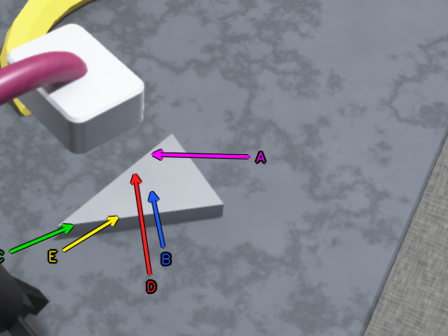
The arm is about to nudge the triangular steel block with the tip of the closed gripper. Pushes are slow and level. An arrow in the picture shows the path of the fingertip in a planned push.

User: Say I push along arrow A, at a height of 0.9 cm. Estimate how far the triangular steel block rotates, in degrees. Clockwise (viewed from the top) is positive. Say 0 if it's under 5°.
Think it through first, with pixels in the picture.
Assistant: The push goes from (247, 156) to (153, 154).
In the picture, it goes mostly left.
The center of mass is at (152, 193).
The push's line passes above the center of mass.
Pushing left, above the center of mass, turns it counterclockwise.
Answer: -29
